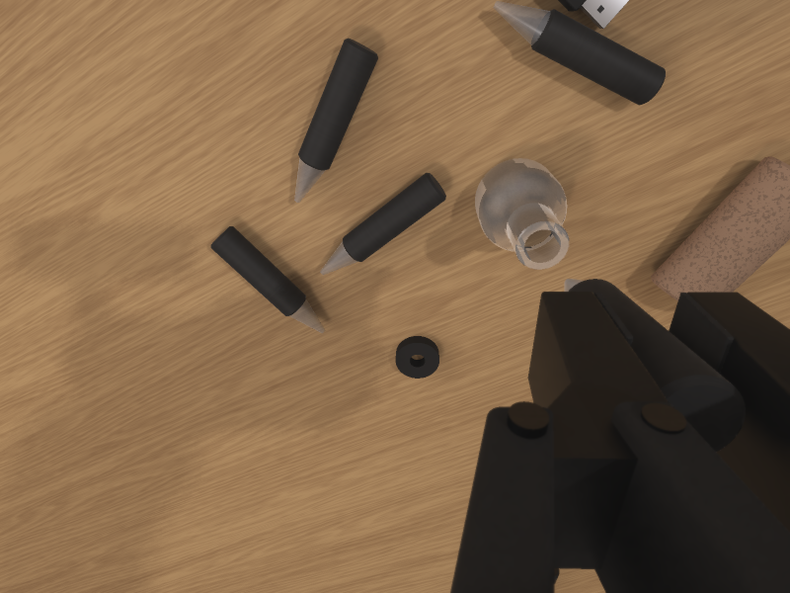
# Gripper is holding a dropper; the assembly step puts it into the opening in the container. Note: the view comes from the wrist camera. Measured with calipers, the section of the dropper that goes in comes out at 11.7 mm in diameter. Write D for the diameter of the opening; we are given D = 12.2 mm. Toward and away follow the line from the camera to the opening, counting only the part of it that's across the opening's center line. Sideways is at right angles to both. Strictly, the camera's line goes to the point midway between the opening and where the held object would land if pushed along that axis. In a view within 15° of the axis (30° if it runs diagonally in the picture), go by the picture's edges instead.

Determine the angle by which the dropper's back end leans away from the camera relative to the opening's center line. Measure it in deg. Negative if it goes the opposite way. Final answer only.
-9
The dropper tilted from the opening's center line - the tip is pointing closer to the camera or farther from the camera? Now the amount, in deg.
9 deg farther
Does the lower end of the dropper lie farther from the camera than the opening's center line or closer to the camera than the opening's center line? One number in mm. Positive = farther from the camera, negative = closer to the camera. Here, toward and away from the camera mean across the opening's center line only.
-5.3
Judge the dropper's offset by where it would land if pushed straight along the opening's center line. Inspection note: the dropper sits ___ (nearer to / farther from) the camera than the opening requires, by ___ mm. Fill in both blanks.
Nearer to, 5.3 mm
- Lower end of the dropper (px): [569, 282]
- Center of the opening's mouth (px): [542, 246]
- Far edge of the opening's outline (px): [550, 260]
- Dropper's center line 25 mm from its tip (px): [599, 316]
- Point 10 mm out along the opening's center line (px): [549, 258]
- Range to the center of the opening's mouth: 17.5 cm
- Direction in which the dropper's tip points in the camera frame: [0.08, -0.32, 0.94]
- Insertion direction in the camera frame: [0.06, -0.48, 0.87]
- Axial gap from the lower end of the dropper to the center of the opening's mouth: 36.6 mm
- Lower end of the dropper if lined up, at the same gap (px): [572, 299]
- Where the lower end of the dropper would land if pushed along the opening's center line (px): [539, 232]
